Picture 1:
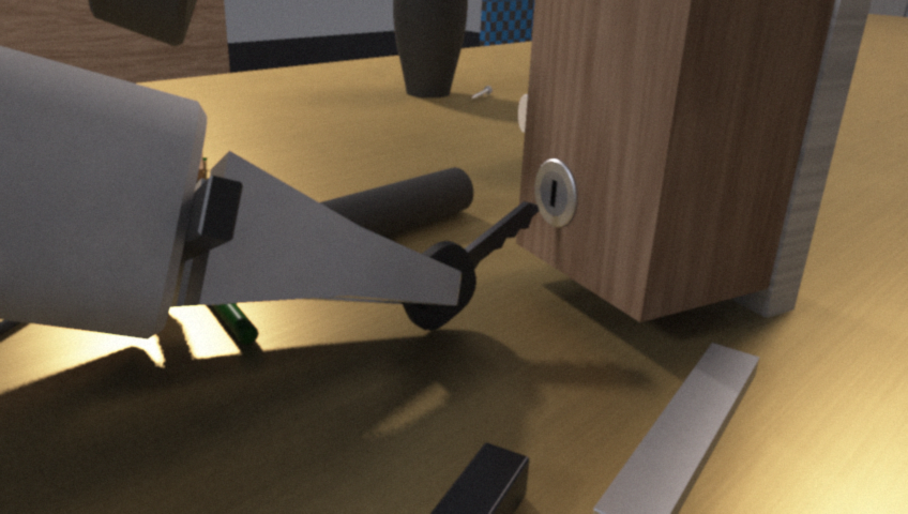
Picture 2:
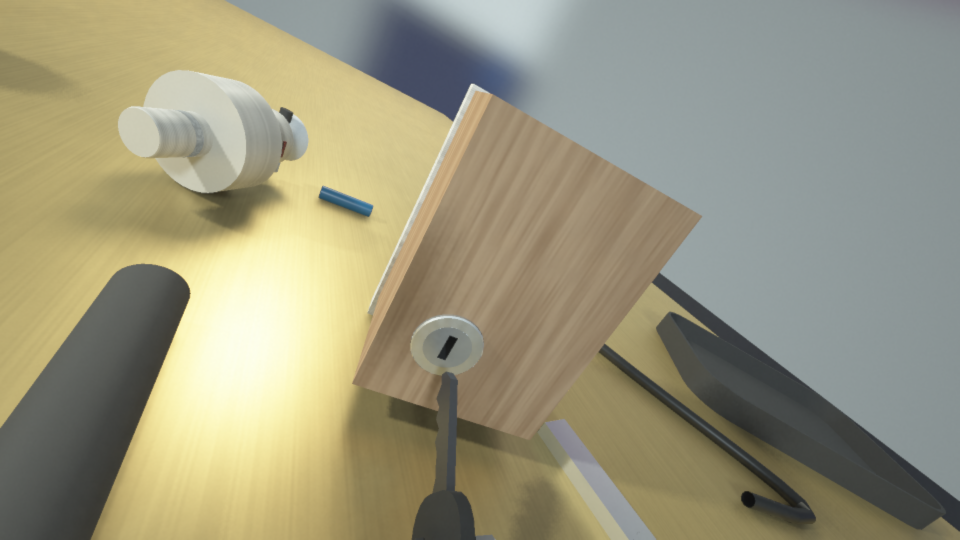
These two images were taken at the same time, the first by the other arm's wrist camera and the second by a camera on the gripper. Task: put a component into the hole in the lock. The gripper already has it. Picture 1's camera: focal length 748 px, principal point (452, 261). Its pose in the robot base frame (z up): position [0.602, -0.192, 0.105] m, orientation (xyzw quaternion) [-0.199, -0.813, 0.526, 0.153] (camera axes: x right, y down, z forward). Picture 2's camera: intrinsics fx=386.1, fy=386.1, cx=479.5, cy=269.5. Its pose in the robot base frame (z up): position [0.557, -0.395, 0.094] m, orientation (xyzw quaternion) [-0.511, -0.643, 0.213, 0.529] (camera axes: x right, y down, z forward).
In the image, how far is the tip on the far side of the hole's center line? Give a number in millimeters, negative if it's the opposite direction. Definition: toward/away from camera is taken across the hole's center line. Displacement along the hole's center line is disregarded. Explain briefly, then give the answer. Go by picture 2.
Picture 2: tip at (447, 373), hole at (447, 348)
Picture 1: tip at (536, 207), hole at (553, 193)
Let g be the gap along the axis, d the offset away from picture 2's camera, and s the offset to the right in picture 2
s ≈ -0.1 mm
In picture 2 it looks 6.8 mm out along the axis: 0.6 g + 0.8 d = 6.8
In picture 1 it looks 5.7 mm out along the axis: 0.81 g - 0.04 d - 0.58 s = 5.7
Solving: g = 7.1 mm, d = 3.2 mm
=> 3.2
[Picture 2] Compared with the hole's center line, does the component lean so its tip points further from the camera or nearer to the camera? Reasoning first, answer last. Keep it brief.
If it were straight, the component would be seen about 41° from end-on
It's seen about 67° from end-on
Its back end leans 67 - 41 = 26° further from the camera, so its tip points nearer to the camera
=> nearer
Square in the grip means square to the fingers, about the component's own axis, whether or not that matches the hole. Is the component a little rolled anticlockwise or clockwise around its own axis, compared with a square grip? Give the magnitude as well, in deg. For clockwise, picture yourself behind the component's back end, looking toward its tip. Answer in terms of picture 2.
27° clockwise
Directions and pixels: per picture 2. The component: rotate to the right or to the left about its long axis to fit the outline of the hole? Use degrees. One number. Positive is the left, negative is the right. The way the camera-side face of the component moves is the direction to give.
2
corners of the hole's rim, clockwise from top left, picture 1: (552, 179), (557, 181), (554, 208), (549, 205)
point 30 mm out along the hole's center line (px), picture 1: (468, 206)
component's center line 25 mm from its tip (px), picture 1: (476, 255)
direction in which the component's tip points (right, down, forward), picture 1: [0.73, -0.58, 0.36]
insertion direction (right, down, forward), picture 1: [0.87, -0.16, 0.46]
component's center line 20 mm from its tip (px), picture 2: (444, 453)
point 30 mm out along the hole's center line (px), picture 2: (448, 434)
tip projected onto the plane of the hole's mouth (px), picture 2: (447, 357)
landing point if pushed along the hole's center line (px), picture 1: (555, 204)
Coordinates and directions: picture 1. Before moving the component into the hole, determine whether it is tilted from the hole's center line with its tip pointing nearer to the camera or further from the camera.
nearer
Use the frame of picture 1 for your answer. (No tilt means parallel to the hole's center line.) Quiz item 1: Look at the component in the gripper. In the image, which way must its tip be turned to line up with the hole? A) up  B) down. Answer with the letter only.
B
